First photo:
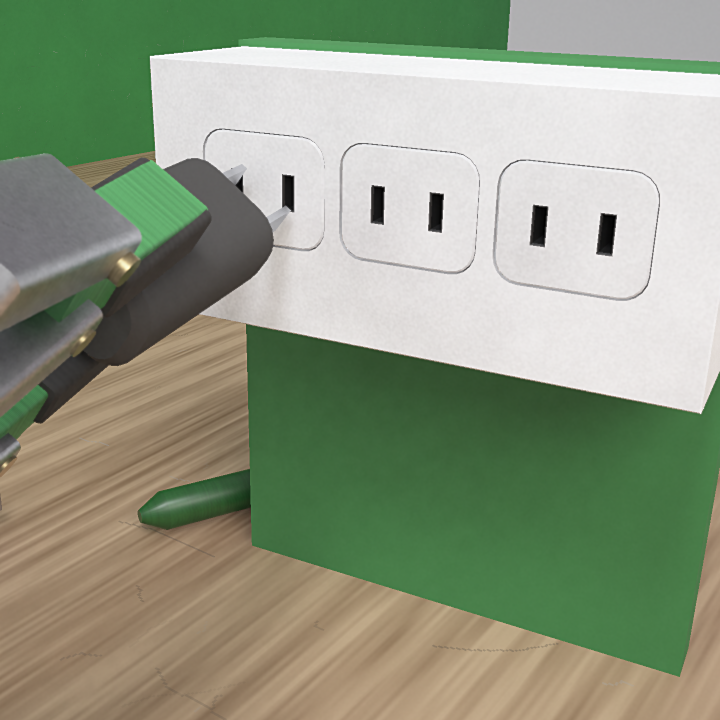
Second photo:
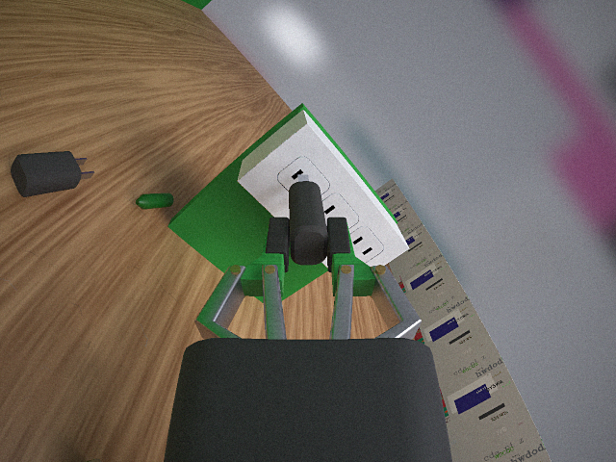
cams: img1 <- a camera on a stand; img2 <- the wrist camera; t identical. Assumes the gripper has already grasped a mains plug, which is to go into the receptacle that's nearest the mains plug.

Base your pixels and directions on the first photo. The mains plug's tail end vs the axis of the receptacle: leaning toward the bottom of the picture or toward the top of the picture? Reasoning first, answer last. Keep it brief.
Tip at (259, 197)
10 mm back along its center line: (236, 210)
If it were straight, that would be at (233, 206)
The difference has a component of 4.5 px toward the bottom of the picture
At about 5.01 px/mm, that's 4.5 / 5.01 = 0.9 mm
Its tail end leans asin(0.9 / 10) = 5° that way, so its tip points toward the top of the picture
So: Down

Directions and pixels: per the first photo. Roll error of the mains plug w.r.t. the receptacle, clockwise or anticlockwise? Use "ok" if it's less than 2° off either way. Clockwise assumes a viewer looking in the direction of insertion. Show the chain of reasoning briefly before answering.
Across its tip, its midline runs from (235, 173) to (283, 220)
Matched to the receptacle, that would run from (230, 193) to (289, 200)
So it's rolled about 39° clockwise
So: Clockwise

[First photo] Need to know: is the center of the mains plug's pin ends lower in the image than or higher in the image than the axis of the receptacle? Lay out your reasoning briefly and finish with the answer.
Tip at (259, 197), receptacle at (262, 190)
Gap along the axis ≈ 1.9 mm
Pushed straight in, it lands at (264, 195)
Its miss has a component of 5.7 px toward the bottom of the picture
Scale that way ≈ 4.78 px/mm
Offset = 5.7 / 4.78 = 1.2 mm
So: Lower

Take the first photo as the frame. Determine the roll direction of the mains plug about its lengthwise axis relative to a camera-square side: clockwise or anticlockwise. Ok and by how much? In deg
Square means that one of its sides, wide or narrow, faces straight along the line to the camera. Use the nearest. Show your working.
Across its tip, its midline runs from (235, 173) to (283, 220)
Square to the camera, that would run from (243, 166) to (276, 226)
So it's rolled about 21° anticlockwise
So: Anticlockwise, 21°
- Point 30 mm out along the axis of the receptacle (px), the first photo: (177, 218)
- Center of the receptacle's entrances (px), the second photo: (303, 181)
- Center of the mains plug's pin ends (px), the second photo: (303, 184)
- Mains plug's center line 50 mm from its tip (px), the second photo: (307, 234)
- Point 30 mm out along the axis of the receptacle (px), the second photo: (307, 204)
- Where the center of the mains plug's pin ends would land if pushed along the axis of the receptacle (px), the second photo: (302, 183)
